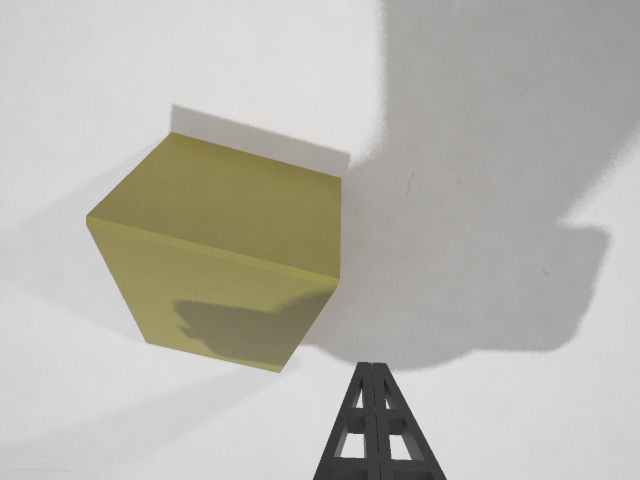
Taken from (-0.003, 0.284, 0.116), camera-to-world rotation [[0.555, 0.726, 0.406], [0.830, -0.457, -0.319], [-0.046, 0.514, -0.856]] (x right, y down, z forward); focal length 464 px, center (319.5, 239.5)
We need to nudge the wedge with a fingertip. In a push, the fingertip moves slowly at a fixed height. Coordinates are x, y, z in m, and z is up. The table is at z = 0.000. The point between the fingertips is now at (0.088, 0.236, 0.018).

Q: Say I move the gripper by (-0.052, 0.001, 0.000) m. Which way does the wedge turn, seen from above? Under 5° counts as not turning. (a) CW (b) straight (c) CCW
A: c

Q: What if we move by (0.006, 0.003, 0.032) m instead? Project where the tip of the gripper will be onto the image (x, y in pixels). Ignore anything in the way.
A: (402, 478)

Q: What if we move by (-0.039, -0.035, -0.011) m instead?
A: (204, 303)
